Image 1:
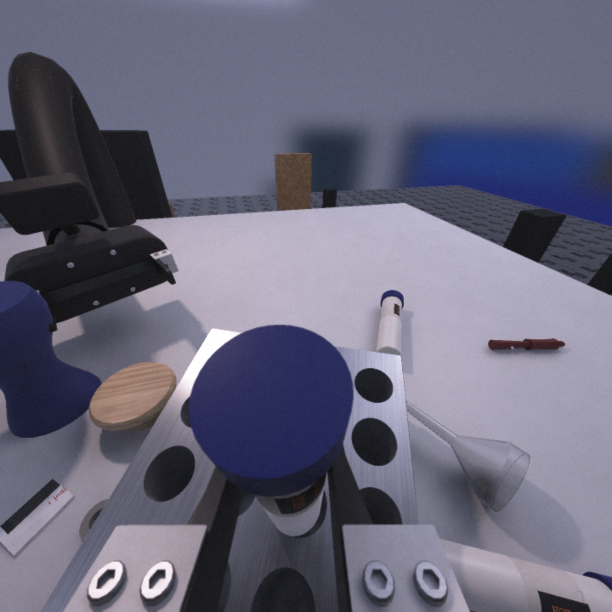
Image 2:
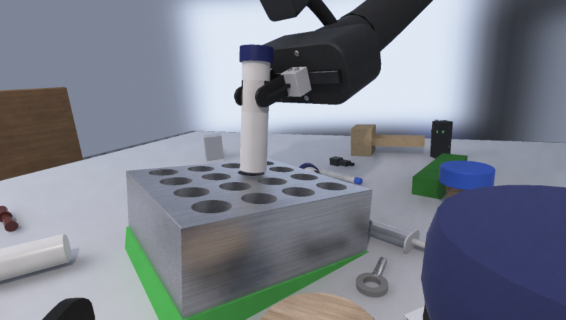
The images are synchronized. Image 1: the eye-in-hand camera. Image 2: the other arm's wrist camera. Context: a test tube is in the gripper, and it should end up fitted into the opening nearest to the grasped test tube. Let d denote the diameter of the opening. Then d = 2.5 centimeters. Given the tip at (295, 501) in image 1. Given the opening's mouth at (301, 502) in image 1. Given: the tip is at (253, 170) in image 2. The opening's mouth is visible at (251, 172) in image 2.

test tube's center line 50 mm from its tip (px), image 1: (289, 472)
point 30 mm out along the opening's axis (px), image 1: (299, 487)
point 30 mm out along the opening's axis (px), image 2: (252, 140)
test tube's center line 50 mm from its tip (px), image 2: (254, 115)
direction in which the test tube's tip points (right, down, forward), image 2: [-0.04, 0.98, 0.19]
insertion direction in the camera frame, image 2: [-0.04, 0.98, 0.19]
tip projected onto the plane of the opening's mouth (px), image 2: (253, 173)
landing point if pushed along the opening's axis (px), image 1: (295, 502)
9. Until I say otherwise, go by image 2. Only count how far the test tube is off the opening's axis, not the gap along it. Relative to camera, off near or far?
Near
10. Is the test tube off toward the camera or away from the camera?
toward the camera
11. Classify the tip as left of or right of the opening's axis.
right
